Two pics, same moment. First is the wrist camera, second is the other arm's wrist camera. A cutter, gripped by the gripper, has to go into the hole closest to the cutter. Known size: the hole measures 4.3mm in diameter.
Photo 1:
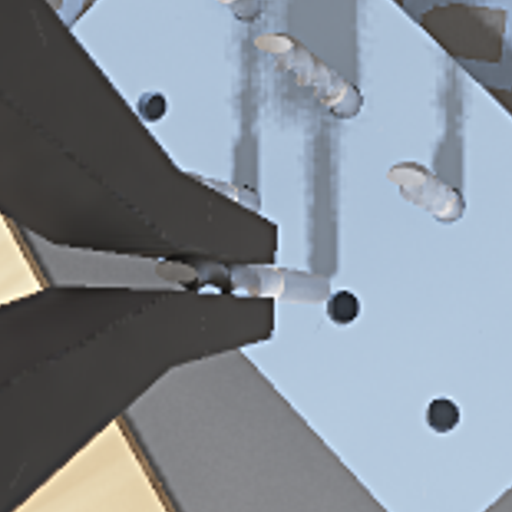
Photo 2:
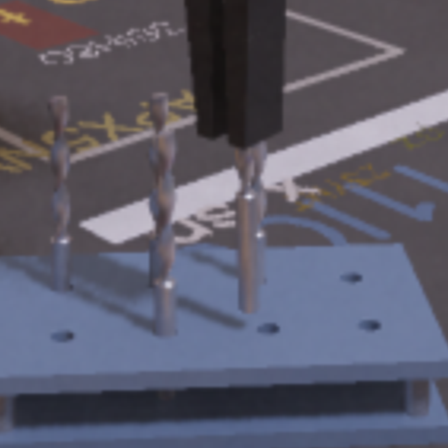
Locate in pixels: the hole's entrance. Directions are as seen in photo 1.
[342, 307]
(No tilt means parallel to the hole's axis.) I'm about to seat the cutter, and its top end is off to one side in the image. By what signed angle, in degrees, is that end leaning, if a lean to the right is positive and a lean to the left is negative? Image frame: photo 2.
-2.3°
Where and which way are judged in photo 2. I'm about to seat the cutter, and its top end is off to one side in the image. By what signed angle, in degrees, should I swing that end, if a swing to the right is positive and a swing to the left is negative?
2.3°
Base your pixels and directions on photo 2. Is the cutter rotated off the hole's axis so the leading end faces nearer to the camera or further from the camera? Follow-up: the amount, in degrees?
Further, 0.2 deg
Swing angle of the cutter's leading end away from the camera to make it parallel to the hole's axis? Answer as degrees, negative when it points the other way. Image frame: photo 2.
-0.2
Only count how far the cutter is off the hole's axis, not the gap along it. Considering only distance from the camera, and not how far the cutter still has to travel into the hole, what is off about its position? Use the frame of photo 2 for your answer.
It is too close to the camera
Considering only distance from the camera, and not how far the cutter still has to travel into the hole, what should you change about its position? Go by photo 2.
Move it farther from the camera
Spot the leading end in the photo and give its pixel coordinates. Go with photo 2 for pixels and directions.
[249, 309]
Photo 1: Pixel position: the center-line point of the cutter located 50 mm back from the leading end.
[183, 273]
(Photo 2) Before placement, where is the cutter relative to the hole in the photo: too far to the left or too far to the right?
It's too far to the left.
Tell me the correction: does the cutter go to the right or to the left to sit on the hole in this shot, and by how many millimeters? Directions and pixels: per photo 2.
To the right, 3.4 millimeters
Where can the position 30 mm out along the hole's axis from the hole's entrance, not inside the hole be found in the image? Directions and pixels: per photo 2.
[269, 177]
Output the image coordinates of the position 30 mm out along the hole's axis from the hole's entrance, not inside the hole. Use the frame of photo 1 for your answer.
[289, 311]
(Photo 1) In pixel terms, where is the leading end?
[316, 289]
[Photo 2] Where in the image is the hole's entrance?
[267, 328]
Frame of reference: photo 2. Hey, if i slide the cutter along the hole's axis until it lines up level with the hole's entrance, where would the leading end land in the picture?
[249, 329]
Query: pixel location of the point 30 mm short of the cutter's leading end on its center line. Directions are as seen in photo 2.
[244, 158]
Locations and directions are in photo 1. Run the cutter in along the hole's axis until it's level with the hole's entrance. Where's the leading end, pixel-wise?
[322, 289]
